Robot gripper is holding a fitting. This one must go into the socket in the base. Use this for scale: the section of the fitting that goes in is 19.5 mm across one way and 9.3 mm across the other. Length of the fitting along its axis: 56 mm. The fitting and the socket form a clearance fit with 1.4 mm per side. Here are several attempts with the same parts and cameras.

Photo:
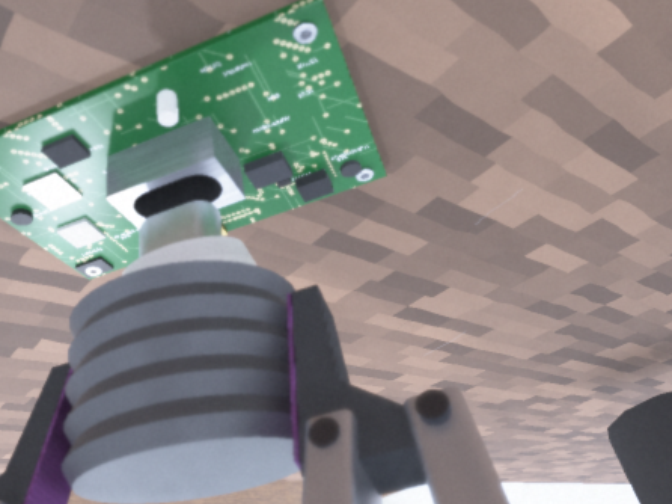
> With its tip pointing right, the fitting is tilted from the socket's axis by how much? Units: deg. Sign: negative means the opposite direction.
0
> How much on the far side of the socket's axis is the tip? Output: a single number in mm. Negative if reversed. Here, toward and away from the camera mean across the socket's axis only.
0.0
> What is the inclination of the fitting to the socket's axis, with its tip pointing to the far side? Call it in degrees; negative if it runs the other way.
0
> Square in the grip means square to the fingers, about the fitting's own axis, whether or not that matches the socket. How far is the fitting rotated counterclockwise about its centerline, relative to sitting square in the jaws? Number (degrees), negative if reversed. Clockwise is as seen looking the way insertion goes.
0
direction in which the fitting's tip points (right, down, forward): [-0.14, -0.81, 0.57]

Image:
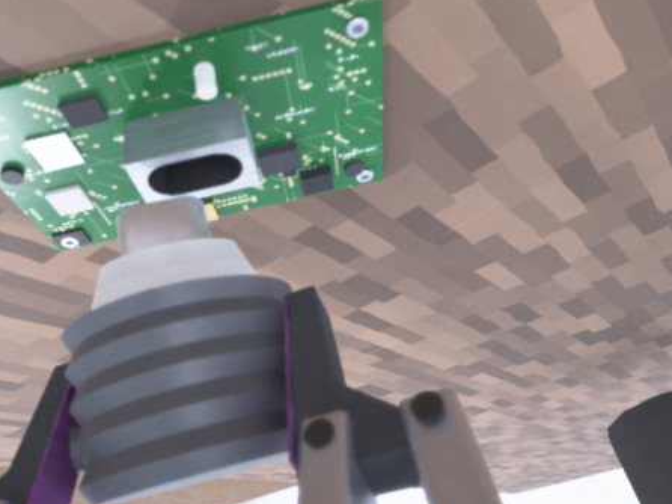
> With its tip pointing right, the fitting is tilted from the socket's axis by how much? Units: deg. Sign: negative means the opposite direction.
-6
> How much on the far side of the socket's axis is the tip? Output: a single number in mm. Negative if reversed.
0.9
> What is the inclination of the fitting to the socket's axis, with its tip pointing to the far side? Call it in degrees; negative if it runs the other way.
-9
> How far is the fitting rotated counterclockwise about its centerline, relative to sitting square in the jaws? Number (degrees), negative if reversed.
-23
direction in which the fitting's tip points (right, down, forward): [-0.24, -0.89, 0.39]

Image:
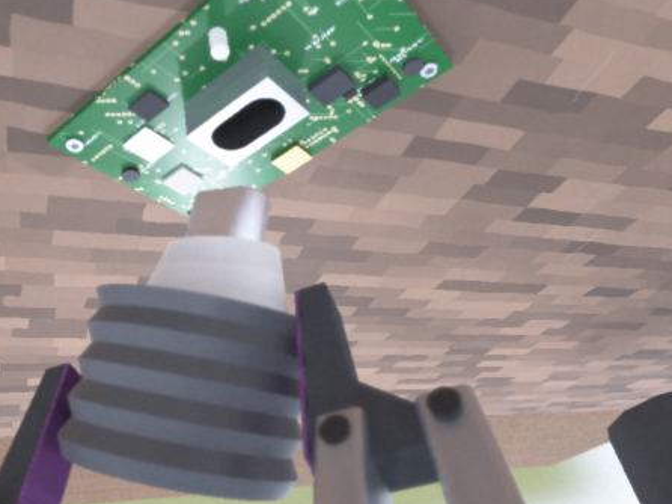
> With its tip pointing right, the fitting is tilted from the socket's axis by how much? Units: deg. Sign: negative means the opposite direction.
19
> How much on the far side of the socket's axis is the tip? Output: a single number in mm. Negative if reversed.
-11.5
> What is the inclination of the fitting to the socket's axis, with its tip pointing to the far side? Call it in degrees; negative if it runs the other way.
-17
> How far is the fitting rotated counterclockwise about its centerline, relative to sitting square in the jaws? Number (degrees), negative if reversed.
20
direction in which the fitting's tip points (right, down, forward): [0.18, -0.94, 0.29]

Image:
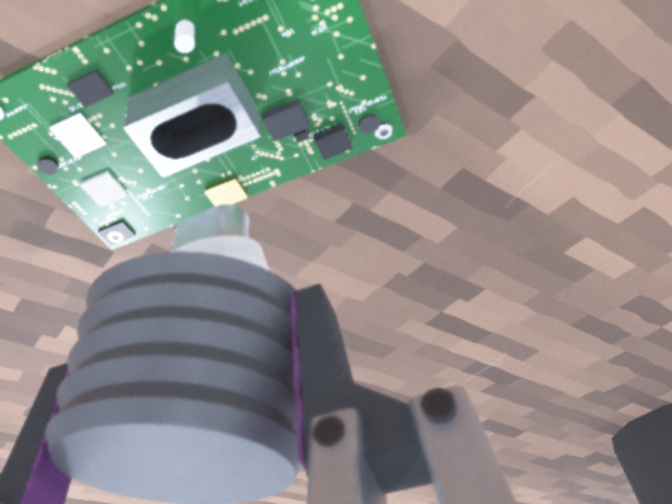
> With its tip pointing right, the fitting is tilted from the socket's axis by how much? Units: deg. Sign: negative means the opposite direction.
7
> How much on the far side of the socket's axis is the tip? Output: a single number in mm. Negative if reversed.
11.7
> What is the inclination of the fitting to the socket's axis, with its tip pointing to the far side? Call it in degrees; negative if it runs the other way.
-5
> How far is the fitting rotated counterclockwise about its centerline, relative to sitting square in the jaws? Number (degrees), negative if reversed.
14
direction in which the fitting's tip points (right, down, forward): [0.06, -0.76, 0.64]
